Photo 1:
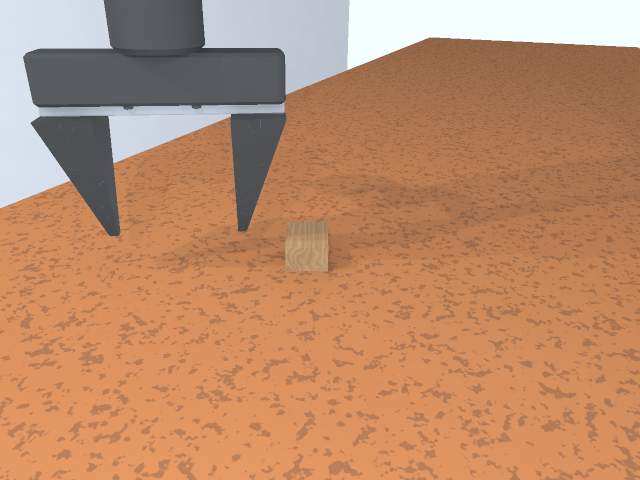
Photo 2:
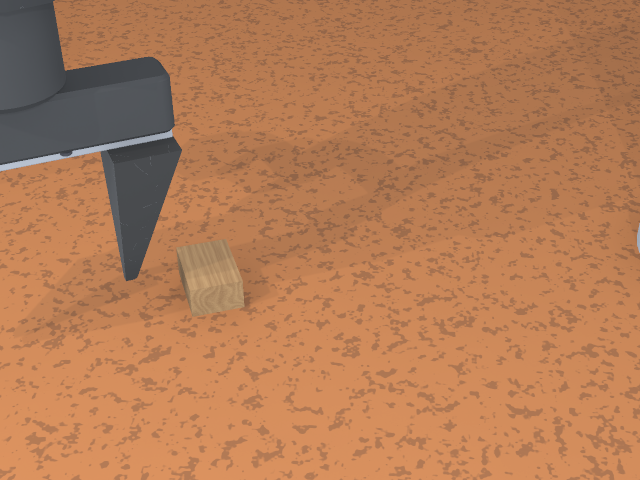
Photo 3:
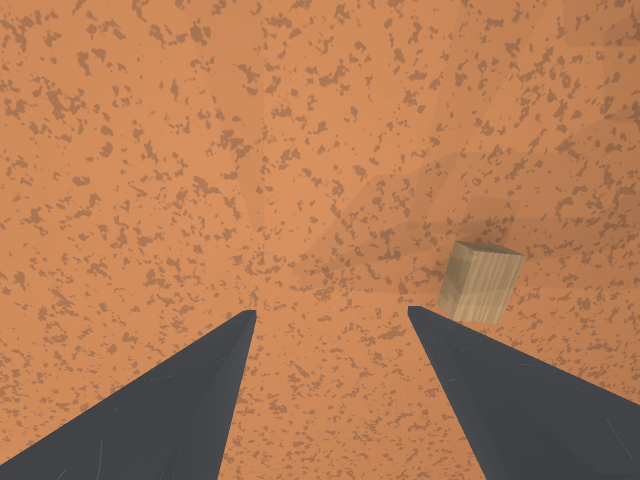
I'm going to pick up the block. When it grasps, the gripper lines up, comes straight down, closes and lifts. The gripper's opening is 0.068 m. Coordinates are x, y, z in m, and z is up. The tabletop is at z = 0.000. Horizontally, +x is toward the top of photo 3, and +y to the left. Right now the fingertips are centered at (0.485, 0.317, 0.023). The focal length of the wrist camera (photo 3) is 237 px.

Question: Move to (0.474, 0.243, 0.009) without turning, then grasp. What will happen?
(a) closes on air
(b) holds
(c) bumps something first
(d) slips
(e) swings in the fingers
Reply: b

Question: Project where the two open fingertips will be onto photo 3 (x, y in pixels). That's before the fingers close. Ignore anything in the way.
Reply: (405, 313) and (529, 310)

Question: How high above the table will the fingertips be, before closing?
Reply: 0.009 m
